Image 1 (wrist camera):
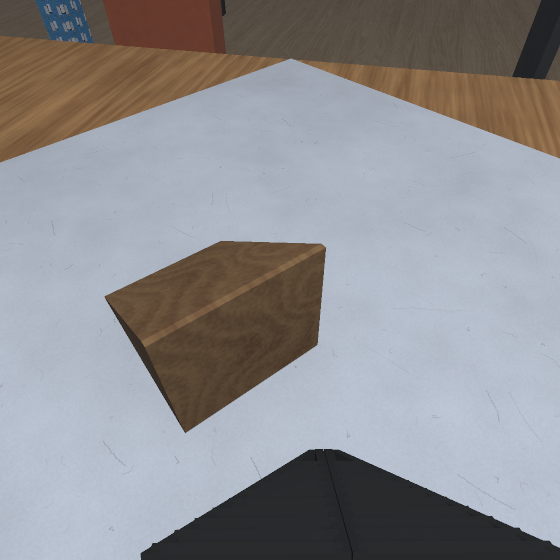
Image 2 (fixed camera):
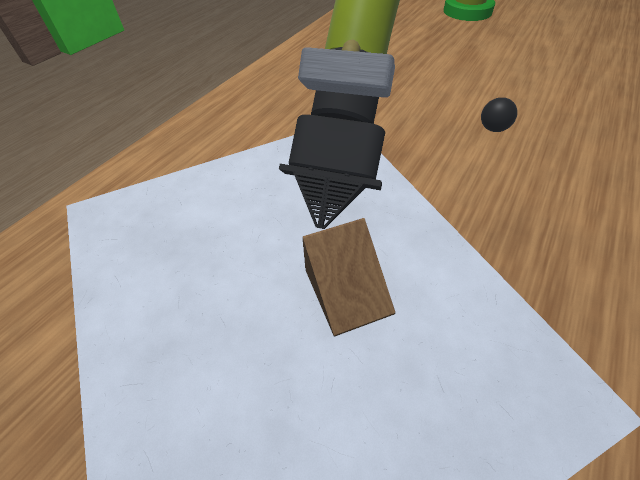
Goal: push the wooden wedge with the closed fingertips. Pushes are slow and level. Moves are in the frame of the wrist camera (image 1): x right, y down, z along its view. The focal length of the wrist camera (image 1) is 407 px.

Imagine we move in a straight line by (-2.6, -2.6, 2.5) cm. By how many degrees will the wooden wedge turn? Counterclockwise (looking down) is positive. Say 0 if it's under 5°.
0
